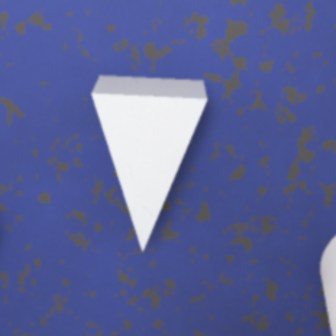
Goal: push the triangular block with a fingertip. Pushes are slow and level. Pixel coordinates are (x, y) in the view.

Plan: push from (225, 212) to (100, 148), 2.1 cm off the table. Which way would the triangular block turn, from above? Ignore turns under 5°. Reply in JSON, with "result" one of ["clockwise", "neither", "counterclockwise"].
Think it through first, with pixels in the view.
In the view, it goes mostly left.
The center of mass is at (148, 139). Projected to the push's height, it's at (147, 143).
The push's line passes below the center of mass.
Pushing left, below the center of mass, turns it clockwise.
Answer: {"result": "clockwise"}
